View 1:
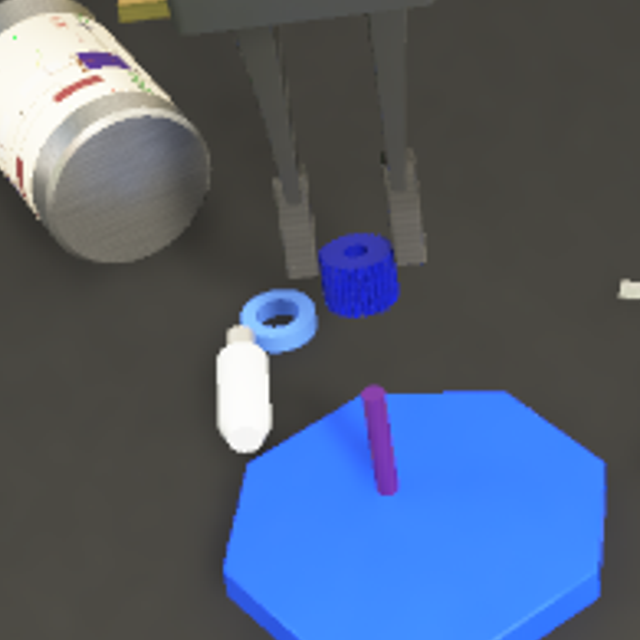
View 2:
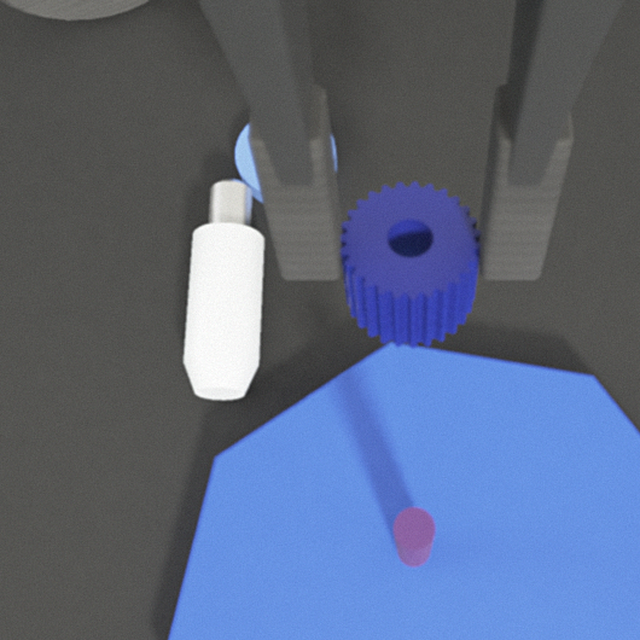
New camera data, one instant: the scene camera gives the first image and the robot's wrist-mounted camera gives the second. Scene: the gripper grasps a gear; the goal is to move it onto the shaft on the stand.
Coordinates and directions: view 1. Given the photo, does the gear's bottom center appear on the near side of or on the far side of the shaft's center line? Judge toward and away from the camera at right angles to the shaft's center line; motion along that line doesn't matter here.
Far side

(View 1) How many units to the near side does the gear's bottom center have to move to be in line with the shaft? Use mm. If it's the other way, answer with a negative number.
40.7

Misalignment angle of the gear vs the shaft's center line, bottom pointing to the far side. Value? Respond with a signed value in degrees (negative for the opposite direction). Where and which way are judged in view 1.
-9.1
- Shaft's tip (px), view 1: [373, 393]
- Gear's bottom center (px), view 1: [362, 298]
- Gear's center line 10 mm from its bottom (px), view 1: [358, 269]
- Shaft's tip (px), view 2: [414, 528]
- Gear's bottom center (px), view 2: [410, 291]
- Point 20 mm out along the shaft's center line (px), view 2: [415, 512]
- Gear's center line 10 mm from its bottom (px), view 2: [410, 260]
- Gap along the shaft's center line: 2.8 mm
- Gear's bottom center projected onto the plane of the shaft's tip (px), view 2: [410, 296]
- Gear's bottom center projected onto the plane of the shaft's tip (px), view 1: [363, 305]
